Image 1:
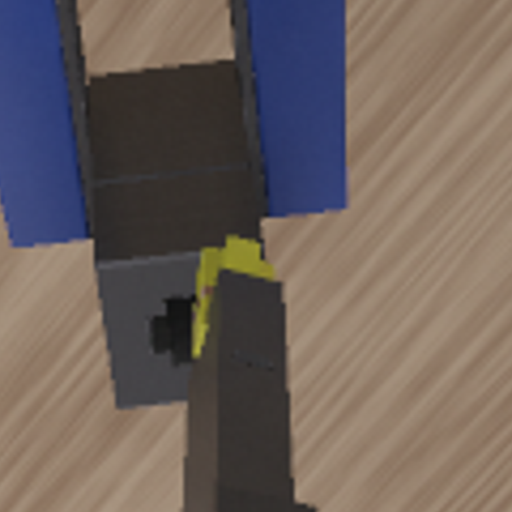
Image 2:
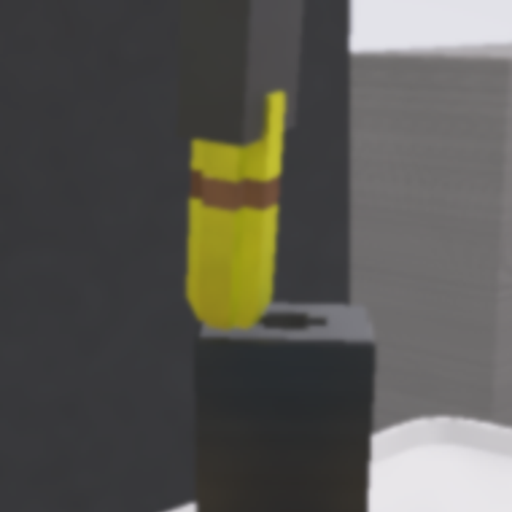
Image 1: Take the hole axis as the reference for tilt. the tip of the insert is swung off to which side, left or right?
right
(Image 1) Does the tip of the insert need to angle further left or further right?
Further left
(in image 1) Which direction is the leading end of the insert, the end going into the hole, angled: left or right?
right
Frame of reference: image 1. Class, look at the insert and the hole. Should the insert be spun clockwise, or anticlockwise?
anticlockwise
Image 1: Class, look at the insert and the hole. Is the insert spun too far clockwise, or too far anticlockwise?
clockwise
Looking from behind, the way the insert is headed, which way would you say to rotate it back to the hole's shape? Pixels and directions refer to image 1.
Counterclockwise.
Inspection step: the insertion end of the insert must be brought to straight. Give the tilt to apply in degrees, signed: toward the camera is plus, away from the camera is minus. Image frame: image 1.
6°
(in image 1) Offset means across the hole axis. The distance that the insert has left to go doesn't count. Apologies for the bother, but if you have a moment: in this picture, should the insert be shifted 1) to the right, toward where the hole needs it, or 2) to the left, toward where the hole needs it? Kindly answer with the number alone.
2
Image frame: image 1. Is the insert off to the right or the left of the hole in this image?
The right
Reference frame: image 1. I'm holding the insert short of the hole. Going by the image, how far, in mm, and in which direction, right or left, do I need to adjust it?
4.7 mm, left
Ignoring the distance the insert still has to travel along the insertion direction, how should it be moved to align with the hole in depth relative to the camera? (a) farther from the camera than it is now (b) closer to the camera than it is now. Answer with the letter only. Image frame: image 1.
a
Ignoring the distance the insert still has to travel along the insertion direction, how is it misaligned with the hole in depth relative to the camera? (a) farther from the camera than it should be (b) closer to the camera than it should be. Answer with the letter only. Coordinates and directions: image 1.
b
